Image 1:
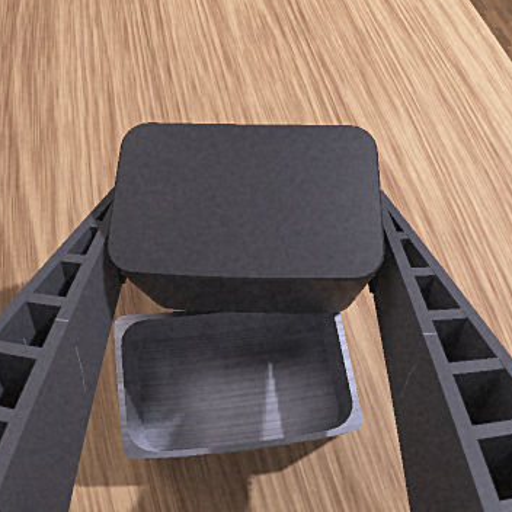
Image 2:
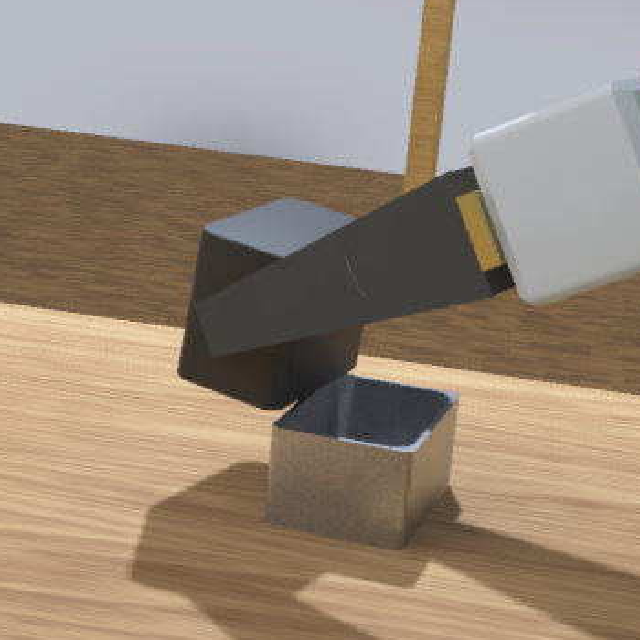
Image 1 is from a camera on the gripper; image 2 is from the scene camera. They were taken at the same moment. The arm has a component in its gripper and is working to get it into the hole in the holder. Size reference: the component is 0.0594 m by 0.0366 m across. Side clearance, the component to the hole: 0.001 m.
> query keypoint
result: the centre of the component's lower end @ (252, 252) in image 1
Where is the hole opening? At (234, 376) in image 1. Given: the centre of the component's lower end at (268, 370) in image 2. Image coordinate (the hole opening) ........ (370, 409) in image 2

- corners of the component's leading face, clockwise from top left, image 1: (160, 193), (349, 196), (353, 311), (150, 306)
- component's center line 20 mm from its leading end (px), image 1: (250, 232)
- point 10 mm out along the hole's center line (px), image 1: (233, 371)
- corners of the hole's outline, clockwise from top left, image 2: (277, 425), (336, 372), (454, 394), (408, 450)
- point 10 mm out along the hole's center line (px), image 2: (373, 377)
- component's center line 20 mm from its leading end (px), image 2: (280, 310)
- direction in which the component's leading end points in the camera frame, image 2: [-0.18, 0.94, 0.28]
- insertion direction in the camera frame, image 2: [-0.10, 0.97, 0.20]
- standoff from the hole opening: 3 mm
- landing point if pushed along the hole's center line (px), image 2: (267, 379)
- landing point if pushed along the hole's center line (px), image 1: (252, 255)
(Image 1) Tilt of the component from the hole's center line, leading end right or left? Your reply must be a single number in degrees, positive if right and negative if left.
+2
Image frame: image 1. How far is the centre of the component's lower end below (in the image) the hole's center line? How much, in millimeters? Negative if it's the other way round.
-37
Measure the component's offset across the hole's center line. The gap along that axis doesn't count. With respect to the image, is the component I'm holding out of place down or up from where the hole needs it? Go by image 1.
up
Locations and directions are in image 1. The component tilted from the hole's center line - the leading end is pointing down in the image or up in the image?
up
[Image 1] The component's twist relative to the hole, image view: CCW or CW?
CW
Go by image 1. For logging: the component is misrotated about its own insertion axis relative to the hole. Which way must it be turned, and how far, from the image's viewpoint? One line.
counterclockwise 10 degrees
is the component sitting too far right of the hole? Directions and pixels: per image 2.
no
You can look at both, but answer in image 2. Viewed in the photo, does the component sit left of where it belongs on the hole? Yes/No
Yes
